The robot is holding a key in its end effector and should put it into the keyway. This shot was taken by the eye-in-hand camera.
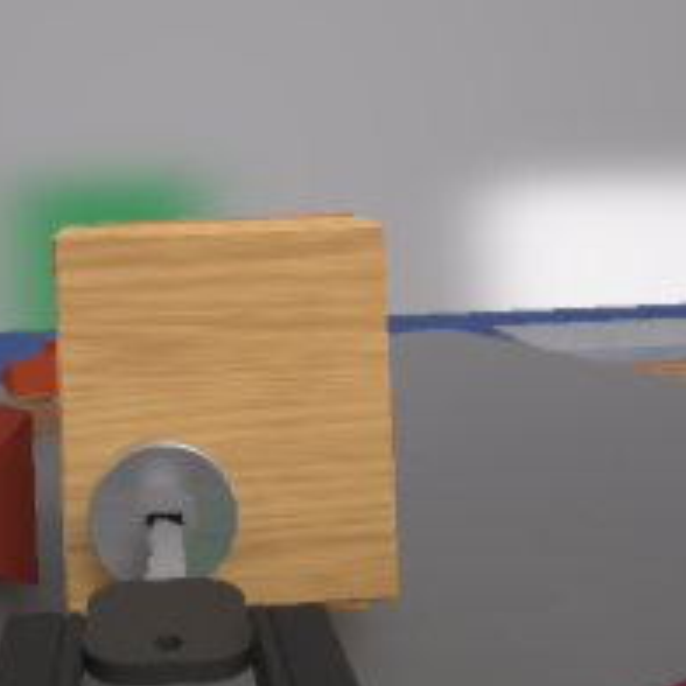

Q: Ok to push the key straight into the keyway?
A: Yes. It's lined up and straight, so push it straight in.
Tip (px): (161, 525)
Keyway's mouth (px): (163, 519)
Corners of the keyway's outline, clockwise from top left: (144, 513), (182, 511), (183, 524), (144, 526)
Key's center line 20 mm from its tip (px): (164, 574)
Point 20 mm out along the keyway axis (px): (166, 566)
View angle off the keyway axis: 21 degrees
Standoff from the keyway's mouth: 0.2 cm
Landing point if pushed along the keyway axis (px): (161, 521)
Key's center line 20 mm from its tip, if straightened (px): (164, 574)
